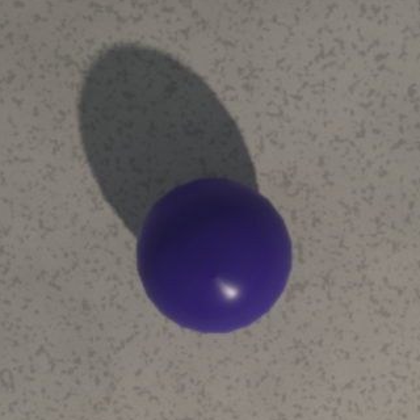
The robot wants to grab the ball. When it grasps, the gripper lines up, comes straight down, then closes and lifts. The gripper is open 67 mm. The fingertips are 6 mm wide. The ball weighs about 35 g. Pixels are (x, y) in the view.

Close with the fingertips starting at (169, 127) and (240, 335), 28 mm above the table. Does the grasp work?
Yes.
